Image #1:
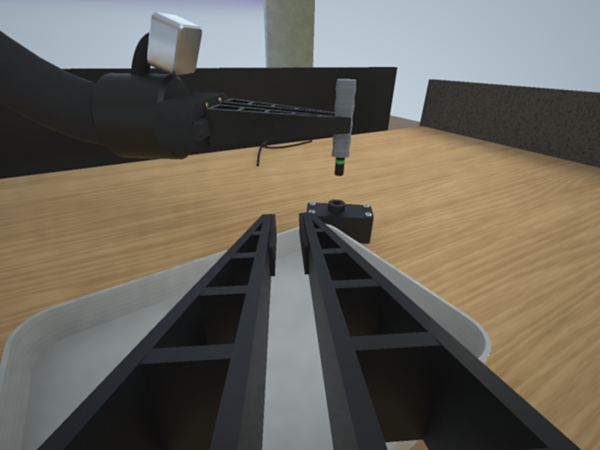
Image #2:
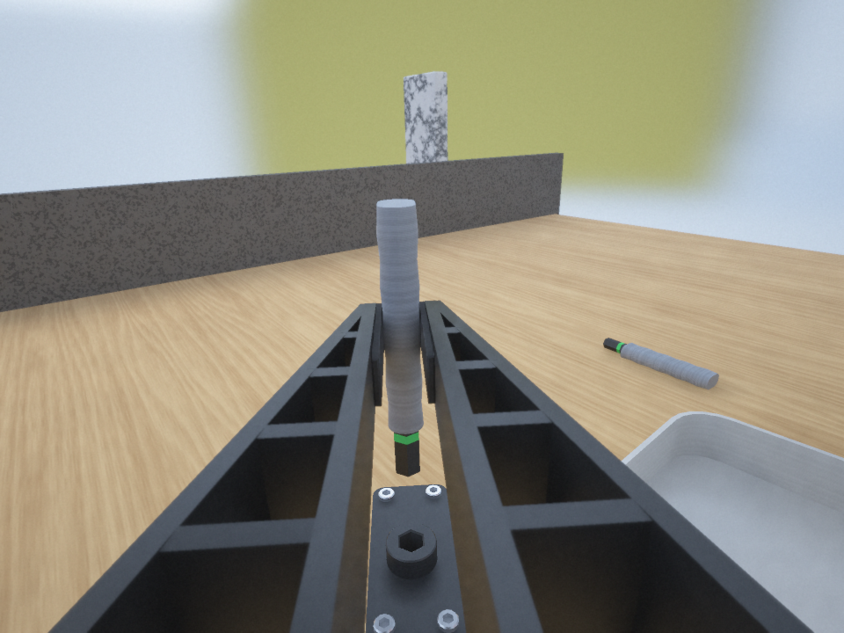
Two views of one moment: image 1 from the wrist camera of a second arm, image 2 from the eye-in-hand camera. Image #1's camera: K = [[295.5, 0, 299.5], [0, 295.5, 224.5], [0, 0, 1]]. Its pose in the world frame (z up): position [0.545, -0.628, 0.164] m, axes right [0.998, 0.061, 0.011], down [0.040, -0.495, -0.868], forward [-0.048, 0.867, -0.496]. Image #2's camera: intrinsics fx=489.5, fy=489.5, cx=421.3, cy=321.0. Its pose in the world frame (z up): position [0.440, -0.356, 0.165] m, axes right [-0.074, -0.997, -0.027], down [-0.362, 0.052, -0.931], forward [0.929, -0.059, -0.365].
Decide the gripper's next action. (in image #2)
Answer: It's lined up and straight, so slide it straight in.

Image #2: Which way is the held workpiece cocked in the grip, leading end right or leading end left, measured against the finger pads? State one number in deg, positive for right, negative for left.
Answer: 0

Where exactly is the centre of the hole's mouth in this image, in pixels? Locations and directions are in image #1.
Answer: (336, 202)

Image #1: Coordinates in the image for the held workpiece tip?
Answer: (338, 174)

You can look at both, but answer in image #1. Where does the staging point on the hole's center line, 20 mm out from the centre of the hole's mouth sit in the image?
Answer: (338, 184)

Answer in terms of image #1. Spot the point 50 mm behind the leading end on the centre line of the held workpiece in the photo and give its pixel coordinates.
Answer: (343, 119)

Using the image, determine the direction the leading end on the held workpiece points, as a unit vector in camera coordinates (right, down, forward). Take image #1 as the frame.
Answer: [-0.01, 0.87, 0.50]

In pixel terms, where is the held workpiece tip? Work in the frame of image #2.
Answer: (407, 468)

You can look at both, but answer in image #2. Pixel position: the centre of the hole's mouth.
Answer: (411, 540)

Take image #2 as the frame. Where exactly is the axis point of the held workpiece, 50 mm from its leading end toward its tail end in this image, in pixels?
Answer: (401, 319)

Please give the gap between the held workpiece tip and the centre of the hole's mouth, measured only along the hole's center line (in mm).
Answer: 29.4 mm

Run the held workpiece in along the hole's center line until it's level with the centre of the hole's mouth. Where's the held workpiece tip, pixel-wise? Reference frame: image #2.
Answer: (411, 540)

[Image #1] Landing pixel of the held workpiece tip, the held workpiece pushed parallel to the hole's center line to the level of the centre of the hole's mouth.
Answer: (336, 202)

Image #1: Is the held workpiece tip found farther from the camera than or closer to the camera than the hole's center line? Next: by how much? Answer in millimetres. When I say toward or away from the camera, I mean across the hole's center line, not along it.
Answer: 0.0 mm

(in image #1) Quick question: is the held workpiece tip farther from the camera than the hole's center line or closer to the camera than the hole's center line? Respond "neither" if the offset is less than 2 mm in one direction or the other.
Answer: neither
